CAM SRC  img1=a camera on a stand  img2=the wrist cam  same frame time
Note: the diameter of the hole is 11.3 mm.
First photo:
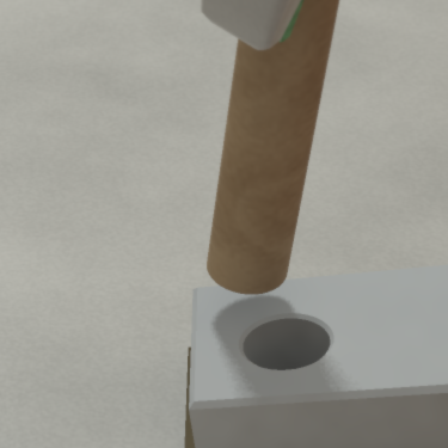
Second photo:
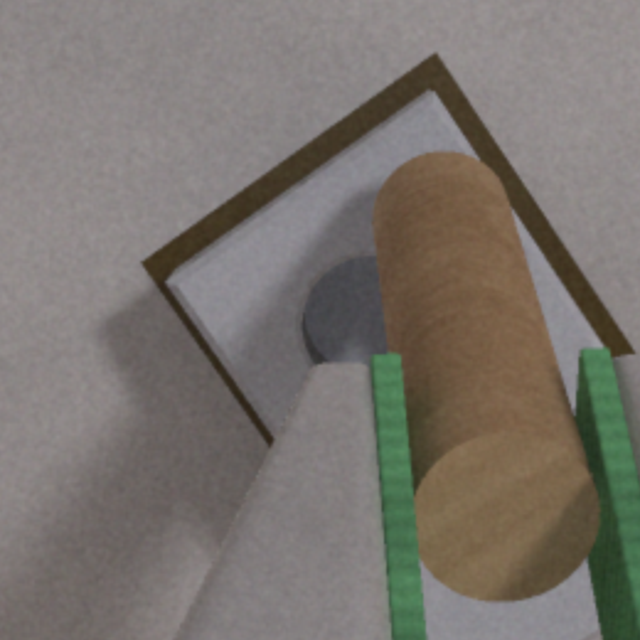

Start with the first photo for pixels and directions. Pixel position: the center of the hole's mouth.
(285, 341)

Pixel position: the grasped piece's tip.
(246, 267)

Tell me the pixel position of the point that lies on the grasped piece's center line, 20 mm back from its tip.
(265, 152)

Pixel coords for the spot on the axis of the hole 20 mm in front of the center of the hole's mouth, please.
(271, 217)

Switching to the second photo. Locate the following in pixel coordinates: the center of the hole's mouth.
(370, 325)

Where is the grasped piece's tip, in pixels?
(440, 218)

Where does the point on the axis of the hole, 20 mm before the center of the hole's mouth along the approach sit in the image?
(373, 356)

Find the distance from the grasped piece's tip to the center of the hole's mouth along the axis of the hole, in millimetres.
6

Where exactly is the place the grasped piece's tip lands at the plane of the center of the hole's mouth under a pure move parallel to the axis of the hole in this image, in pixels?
(437, 213)

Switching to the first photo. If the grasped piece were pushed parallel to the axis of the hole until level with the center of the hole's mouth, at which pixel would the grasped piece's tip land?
(251, 301)

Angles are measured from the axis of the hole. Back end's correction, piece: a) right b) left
b

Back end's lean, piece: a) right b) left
a

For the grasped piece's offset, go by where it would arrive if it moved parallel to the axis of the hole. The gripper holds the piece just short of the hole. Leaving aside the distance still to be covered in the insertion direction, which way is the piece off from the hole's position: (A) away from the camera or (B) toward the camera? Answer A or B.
A

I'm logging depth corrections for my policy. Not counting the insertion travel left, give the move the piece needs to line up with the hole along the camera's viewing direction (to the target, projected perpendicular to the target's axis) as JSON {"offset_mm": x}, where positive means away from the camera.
{"offset_mm": -10}

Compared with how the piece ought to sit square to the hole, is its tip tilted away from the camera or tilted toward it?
Away from the camera

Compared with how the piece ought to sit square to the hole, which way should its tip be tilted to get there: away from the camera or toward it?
Toward it

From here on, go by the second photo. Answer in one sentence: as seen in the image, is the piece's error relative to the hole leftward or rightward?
Its error is rightward.

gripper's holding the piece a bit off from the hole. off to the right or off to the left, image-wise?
to the right
